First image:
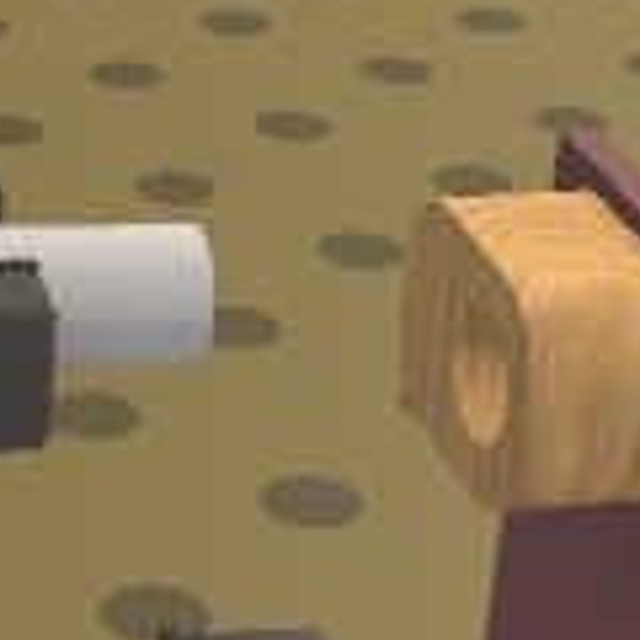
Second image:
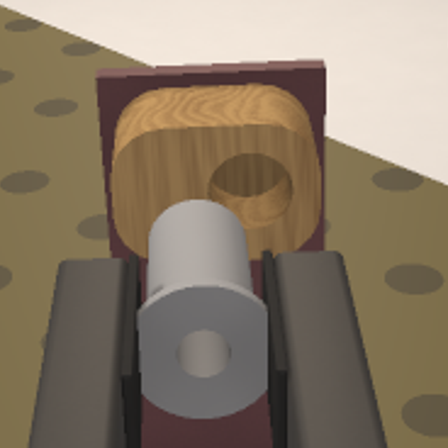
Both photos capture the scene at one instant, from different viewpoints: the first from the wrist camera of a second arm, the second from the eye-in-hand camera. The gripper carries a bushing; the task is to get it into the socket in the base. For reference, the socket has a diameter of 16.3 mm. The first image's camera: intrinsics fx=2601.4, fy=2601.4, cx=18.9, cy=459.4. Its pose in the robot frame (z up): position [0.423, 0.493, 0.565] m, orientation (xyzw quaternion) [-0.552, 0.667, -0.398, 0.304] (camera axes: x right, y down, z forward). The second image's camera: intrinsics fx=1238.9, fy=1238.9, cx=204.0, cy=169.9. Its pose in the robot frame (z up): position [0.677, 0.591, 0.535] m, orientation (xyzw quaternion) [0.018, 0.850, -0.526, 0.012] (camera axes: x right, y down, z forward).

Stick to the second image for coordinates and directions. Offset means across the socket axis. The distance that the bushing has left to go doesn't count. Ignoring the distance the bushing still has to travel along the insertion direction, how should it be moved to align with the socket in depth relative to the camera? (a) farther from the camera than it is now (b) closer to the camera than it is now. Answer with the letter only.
a

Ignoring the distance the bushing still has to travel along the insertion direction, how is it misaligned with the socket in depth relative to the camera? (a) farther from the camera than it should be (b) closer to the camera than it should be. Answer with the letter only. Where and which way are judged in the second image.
b

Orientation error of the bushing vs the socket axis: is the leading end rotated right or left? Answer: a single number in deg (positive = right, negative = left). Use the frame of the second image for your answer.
-1.0

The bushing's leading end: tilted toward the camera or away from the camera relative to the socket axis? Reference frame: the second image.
away

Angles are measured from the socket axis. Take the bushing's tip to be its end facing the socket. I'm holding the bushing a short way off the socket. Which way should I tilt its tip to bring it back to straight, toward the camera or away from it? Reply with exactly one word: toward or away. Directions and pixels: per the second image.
toward

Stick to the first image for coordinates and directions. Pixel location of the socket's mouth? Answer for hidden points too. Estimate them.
(480, 374)

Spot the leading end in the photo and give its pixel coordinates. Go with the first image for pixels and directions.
(192, 294)

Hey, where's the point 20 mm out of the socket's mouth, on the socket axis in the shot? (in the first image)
(313, 386)

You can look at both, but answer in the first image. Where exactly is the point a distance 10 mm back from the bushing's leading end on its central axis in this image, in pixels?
(108, 296)

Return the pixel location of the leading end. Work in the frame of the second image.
(197, 243)

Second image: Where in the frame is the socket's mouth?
(250, 191)

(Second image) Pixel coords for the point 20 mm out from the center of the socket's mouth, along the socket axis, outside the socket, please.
(256, 243)

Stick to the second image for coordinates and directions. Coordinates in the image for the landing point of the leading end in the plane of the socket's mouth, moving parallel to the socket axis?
(194, 159)

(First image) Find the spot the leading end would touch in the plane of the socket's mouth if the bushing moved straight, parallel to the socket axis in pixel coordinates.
(456, 277)

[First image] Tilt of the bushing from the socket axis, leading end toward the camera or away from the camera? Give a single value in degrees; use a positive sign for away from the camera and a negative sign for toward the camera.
2.1
